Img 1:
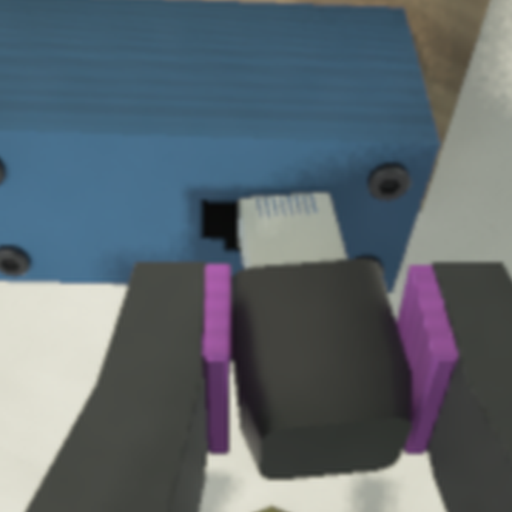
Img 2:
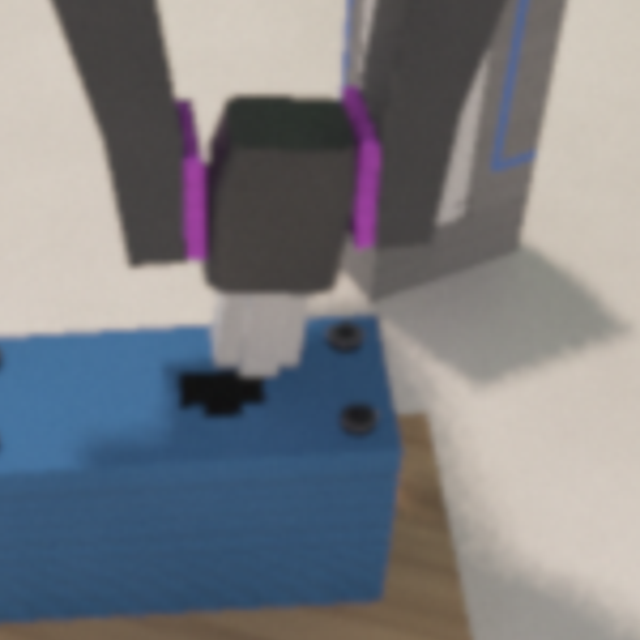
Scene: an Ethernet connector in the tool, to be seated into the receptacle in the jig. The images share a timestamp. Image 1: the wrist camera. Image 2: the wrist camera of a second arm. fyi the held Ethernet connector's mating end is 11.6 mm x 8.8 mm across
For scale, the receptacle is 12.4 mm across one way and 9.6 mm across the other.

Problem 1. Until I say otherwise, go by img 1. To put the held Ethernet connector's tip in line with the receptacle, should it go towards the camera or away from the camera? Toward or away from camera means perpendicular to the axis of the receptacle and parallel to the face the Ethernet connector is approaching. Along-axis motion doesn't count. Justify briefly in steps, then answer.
Img 1: leading end at (282, 214), receptacle at (244, 221)
Img 2: leading end at (253, 350), receptacle at (221, 388)
Let g be the gap along the axis, d the offset away from img 1's camera, and s the offset to the right in img 1
s ≈ 5.2 mm
In img 1 it looks -0.9 mm out along the axis: 0.68 g + 0.74 d - 0.03 s = -0.9
In img 2 it looks 5.2 mm out along the axis: 0.72 g - 0.68 d + 0.1 s = 5.2
Solving: g = 3.0 mm, d = -3.7 mm
=> away
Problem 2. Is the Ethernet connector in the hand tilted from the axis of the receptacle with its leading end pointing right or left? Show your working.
Leading end at (282, 214)
30 mm back along its center line: (322, 401)
If it were straight, that would be at (292, 402)
The difference has a component of 30.2 px right
At about 9.22 px/mm, that's 30.2 / 9.22 = 3.3 mm
Its back end leans asin(3.3 / 30) = 6° that way, so its leading end points left
=> left
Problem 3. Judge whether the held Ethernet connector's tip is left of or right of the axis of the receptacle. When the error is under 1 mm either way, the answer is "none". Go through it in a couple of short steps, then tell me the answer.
Leading end at (282, 214), receptacle at (244, 221)
Gap along the axis ≈ 3.0 mm
Pushed straight in, it lands at (281, 199)
Its miss has a component of 37.9 px right
Scale that way ≈ 7.25 px/mm
Offset = 37.9 / 7.25 = 5.2 mm
=> right
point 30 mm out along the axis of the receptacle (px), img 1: (245, 400)
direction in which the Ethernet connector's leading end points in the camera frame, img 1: [-0.11, -0.81, 0.58]
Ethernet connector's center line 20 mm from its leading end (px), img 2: (271, 233)
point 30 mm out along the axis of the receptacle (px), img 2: (219, 210)
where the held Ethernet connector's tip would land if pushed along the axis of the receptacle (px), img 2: (253, 365)
